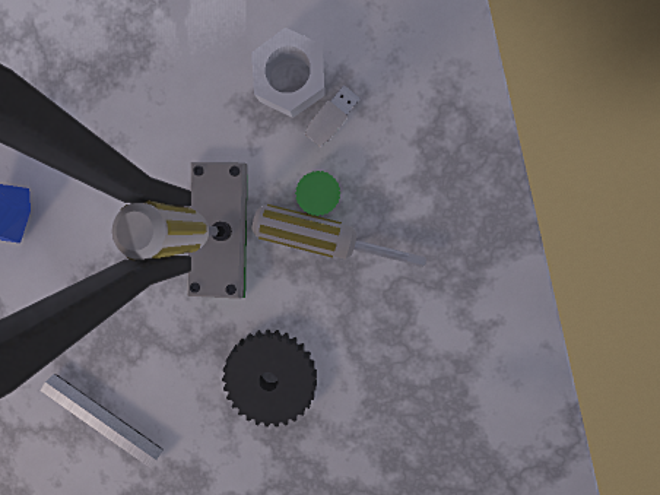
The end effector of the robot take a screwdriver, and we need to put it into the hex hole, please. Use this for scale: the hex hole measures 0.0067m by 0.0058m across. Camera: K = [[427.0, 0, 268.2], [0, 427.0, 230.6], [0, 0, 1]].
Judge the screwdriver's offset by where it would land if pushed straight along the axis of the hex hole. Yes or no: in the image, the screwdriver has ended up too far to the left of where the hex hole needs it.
Yes
